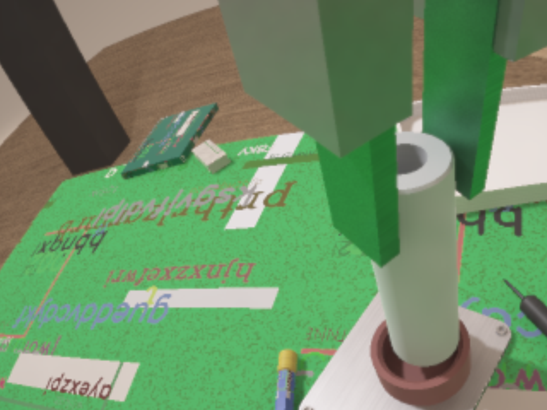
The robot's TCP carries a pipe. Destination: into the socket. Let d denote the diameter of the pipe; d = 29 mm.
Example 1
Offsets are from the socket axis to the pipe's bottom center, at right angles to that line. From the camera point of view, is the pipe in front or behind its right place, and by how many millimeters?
Behind, 2.1 mm
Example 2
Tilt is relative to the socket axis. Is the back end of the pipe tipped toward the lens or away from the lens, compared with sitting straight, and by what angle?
Toward the lens, 3°
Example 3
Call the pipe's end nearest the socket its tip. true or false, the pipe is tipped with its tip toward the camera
false
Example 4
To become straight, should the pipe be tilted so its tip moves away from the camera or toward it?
It should be tilted so its tip moves toward the camera.
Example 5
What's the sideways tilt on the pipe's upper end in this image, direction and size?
Right, 2°
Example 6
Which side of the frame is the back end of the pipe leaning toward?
Right
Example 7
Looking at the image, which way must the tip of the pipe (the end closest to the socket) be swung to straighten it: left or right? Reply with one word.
right
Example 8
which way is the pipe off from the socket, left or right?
right
